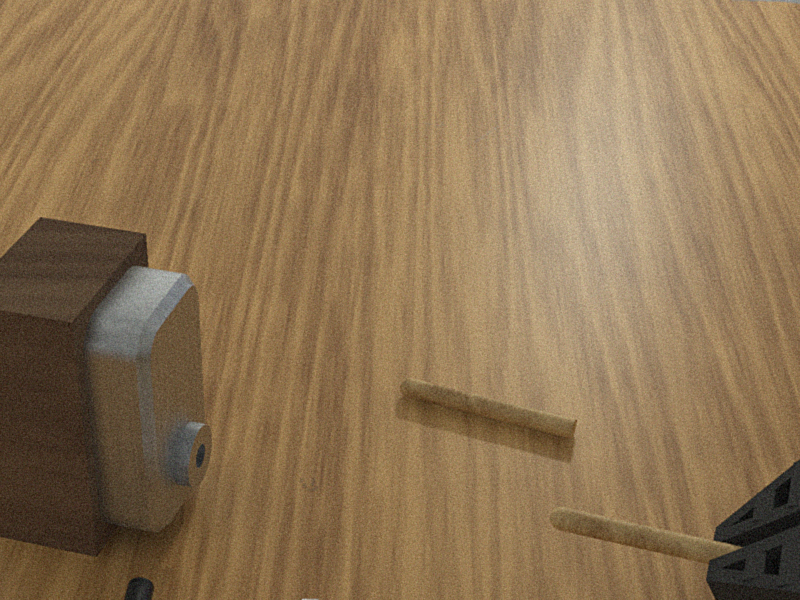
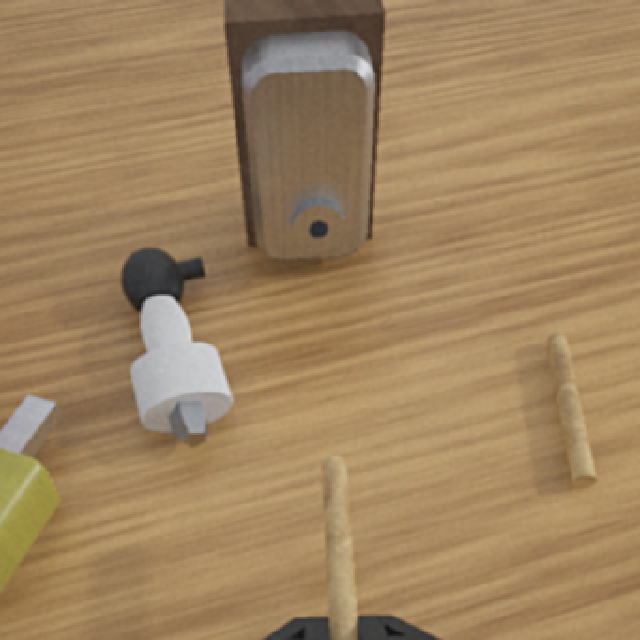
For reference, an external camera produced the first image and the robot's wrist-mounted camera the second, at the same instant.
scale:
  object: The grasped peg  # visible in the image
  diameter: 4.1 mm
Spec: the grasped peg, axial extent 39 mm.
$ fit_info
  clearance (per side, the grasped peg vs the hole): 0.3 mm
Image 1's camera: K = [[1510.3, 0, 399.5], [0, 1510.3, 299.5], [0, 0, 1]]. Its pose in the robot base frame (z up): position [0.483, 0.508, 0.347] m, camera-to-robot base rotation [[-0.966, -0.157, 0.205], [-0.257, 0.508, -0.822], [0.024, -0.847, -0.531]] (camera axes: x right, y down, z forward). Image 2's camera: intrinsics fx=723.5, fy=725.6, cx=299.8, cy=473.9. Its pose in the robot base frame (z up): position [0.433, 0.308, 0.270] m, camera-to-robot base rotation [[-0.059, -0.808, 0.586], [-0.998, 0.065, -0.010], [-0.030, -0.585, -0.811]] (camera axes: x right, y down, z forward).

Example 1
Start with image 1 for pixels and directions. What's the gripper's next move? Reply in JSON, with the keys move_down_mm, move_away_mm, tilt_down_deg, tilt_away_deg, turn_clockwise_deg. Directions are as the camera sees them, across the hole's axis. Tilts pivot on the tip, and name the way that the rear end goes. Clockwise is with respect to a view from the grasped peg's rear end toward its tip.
{"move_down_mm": 1.0, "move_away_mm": 4.1, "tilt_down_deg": -2, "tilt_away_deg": 1, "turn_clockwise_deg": 0}
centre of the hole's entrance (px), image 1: (200, 455)
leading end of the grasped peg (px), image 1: (550, 516)
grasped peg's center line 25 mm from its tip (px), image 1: (692, 548)
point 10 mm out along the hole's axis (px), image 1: (250, 465)
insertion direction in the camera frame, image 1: [-0.97, -0.16, 0.21]
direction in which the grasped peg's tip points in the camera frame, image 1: [-0.96, -0.19, 0.22]
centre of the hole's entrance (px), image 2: (318, 229)
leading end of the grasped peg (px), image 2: (333, 457)
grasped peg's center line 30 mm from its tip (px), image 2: (343, 627)
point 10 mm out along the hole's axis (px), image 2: (322, 257)
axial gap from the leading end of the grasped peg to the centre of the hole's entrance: 66.8 mm
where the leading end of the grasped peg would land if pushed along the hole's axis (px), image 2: (307, 216)
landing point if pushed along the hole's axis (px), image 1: (194, 449)
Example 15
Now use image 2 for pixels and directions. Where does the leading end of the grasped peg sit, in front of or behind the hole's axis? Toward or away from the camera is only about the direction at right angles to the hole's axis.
in front
